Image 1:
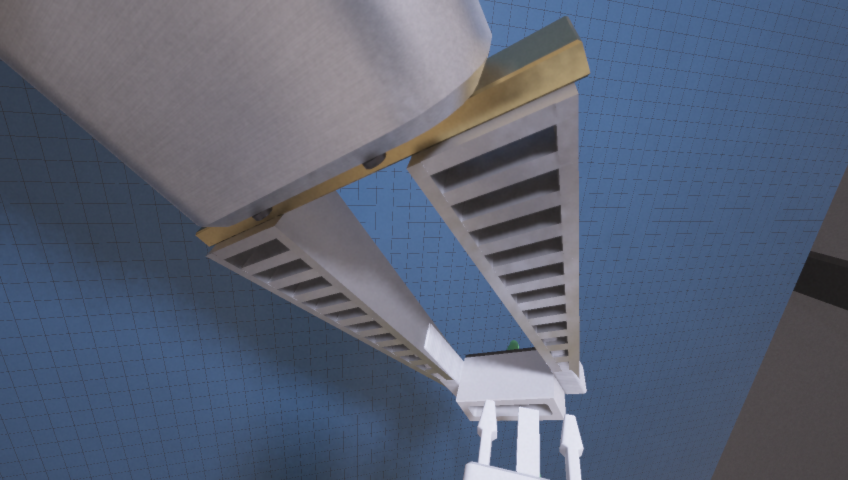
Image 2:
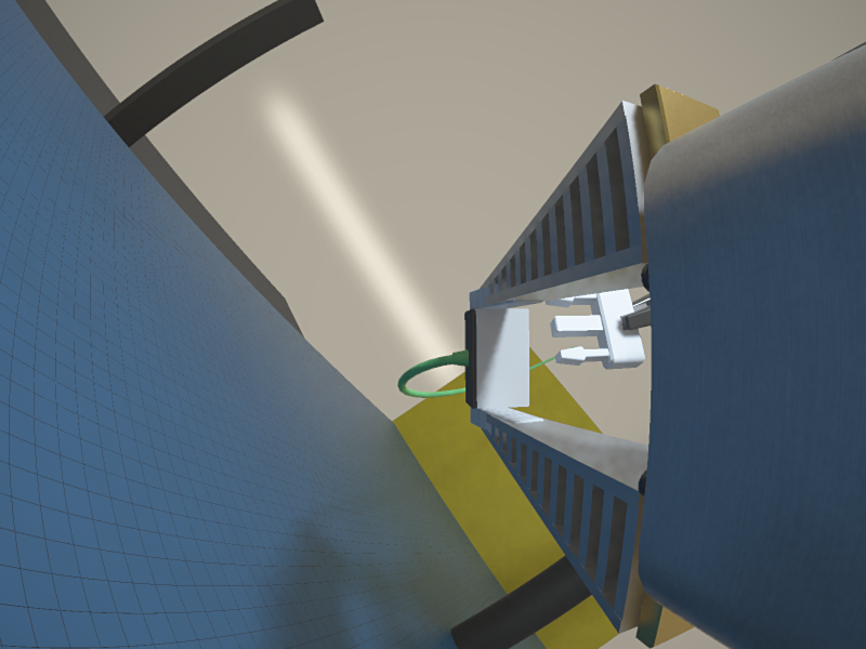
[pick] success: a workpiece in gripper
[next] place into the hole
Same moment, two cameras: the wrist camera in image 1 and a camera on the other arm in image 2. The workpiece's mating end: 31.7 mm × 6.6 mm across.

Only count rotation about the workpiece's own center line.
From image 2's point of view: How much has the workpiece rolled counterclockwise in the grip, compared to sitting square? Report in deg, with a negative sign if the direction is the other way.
27
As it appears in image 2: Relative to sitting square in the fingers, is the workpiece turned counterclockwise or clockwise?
Counterclockwise
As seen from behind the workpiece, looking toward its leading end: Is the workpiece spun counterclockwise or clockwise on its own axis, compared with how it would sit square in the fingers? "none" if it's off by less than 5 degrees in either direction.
Clockwise
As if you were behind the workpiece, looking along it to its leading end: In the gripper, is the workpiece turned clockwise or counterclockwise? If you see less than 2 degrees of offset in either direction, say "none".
Clockwise
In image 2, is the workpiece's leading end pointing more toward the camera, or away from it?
Toward
